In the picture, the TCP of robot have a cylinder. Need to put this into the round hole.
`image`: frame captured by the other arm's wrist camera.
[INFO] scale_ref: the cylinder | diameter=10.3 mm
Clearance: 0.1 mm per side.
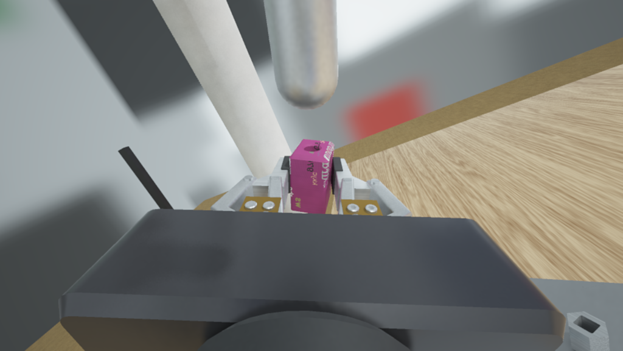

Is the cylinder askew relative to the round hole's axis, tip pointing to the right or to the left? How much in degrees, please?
Right, 6°
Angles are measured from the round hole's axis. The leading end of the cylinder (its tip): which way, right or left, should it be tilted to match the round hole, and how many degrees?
Left, 6°
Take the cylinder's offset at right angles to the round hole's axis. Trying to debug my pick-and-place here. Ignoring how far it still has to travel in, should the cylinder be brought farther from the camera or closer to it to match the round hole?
Farther
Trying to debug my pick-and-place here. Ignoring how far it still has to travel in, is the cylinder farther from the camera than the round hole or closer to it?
Closer
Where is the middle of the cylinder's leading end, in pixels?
(309,108)
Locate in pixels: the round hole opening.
(311,147)
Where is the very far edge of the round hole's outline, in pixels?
(312,144)
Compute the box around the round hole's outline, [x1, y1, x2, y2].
[303, 144, 320, 150]
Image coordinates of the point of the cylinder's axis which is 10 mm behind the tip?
(303,42)
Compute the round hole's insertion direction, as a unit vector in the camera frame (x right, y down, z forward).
[-0.02, 0.87, 0.49]
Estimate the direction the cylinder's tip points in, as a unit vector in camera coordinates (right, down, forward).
[0.09, 0.88, 0.46]
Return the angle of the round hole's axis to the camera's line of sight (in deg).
67°
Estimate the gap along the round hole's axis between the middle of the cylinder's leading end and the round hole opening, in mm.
48 mm
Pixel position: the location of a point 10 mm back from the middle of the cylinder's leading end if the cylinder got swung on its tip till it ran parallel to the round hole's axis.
(310,42)
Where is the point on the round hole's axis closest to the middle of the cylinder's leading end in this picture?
(313,65)
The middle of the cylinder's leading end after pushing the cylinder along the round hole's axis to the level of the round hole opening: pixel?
(306,283)
